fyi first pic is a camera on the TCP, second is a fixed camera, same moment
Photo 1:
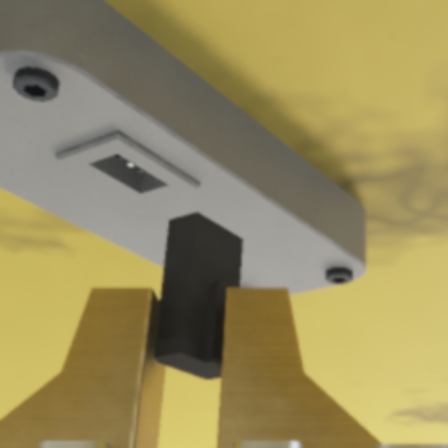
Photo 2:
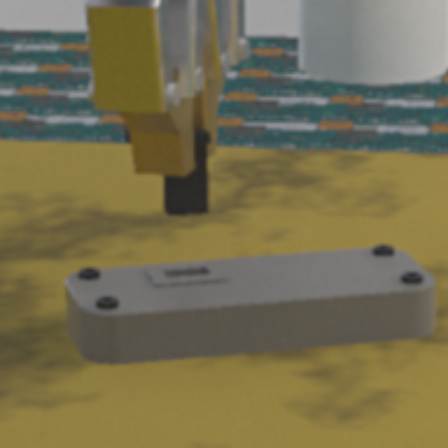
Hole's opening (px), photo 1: (129, 174)
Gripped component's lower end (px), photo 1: (207, 227)
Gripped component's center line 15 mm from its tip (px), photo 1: (196, 343)
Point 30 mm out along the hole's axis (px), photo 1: (99, 395)
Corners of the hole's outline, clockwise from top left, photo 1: (88, 163), (117, 153), (169, 185), (140, 193)
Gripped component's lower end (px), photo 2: (186, 212)
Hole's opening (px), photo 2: (187, 272)
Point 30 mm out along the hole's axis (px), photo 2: (185, 136)
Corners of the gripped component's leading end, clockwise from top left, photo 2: (163, 211), (204, 208), (208, 214), (168, 217)
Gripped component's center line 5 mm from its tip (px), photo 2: (185, 190)
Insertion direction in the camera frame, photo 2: [0.00, 0.95, 0.32]
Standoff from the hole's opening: 9.7 mm
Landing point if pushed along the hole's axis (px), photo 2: (186, 255)
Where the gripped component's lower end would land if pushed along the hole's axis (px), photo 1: (213, 160)
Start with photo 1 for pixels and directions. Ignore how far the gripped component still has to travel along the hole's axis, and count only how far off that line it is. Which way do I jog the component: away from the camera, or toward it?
away
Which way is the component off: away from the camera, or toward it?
toward
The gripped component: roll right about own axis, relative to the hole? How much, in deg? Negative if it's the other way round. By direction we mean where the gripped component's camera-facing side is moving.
0.0
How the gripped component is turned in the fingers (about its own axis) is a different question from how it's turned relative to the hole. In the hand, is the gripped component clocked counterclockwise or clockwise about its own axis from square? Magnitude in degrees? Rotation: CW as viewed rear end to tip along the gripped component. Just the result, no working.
Counterclockwise, 31.2°
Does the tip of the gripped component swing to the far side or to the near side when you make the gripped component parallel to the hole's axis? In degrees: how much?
Far side, 0.1°
